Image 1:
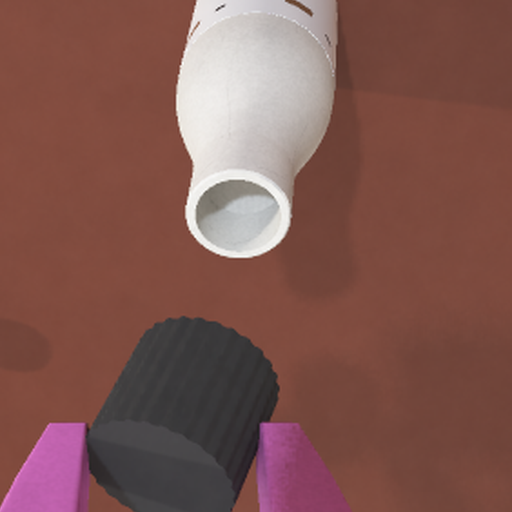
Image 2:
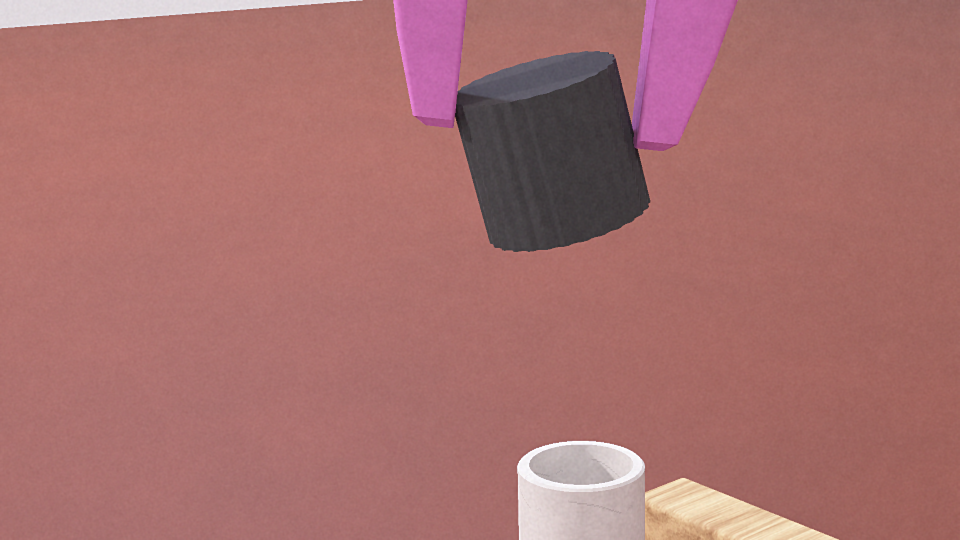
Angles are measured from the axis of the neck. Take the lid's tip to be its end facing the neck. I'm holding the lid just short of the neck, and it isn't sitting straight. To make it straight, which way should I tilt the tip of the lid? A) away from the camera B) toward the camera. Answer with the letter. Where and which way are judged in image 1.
A
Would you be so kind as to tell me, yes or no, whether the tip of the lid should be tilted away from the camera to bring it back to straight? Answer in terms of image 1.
Yes
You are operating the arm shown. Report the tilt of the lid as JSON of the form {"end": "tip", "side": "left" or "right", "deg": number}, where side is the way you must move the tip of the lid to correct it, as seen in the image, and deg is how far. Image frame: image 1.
{"end": "tip", "side": "left", "deg": 13}
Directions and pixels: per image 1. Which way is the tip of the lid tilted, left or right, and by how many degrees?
Right, 13 degrees
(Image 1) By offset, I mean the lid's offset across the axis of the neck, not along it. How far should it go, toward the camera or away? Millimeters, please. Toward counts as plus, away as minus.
+2.0 mm
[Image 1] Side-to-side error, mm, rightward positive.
-1.5 mm
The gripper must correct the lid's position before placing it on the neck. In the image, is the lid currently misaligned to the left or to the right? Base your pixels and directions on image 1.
To the left
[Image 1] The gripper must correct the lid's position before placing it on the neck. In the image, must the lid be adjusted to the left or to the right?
To the right
